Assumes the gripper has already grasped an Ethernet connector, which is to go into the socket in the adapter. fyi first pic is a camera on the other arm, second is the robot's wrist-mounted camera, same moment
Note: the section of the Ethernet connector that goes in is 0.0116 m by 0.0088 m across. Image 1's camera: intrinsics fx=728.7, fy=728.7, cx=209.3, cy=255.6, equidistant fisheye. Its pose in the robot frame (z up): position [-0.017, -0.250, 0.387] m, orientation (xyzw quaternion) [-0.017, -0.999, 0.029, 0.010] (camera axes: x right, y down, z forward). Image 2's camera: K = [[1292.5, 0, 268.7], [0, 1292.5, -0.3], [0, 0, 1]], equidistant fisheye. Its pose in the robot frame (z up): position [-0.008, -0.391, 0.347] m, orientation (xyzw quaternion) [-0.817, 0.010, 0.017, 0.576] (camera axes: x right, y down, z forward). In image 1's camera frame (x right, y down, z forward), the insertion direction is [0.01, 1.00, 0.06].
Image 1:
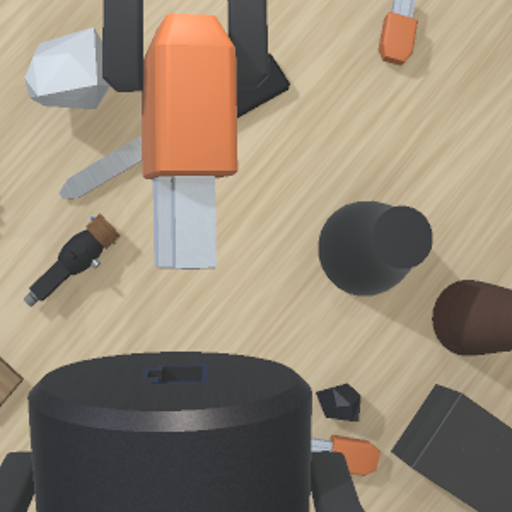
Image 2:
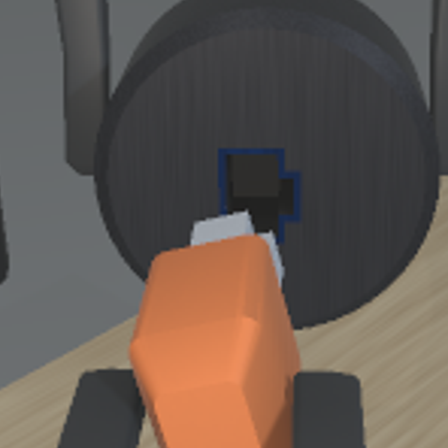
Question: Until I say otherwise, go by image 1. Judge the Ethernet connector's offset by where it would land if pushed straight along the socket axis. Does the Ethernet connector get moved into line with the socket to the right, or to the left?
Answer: left
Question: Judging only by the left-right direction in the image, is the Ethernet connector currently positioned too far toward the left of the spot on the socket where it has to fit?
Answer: No
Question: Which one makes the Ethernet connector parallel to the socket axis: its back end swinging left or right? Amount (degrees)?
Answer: 0.0°
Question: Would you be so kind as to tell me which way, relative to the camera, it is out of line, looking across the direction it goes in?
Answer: Away from the camera
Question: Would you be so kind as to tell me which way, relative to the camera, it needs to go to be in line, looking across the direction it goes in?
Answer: Toward the camera
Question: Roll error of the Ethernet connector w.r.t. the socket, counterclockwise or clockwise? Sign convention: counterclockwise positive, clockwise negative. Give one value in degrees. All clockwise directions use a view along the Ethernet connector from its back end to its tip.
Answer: 14.0
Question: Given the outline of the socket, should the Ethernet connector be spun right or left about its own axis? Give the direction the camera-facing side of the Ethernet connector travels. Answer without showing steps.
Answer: Left
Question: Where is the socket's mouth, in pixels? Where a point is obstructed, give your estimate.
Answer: (181, 373)
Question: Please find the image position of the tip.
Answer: (189, 266)
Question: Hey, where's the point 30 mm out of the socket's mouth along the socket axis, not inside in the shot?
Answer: (178, 195)
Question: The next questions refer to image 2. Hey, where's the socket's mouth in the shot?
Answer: (251, 196)
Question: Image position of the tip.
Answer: (233, 258)
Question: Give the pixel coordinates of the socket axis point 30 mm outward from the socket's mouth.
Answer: (241, 292)
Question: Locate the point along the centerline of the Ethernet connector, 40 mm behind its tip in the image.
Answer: (212, 430)
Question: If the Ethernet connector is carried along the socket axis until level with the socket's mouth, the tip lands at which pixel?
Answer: (240, 204)
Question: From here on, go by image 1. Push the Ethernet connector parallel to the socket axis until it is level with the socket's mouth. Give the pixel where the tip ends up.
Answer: (190, 372)
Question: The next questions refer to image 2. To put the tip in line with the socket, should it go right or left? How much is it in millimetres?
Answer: Right, 1.4 mm
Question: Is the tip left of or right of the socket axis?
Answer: Left
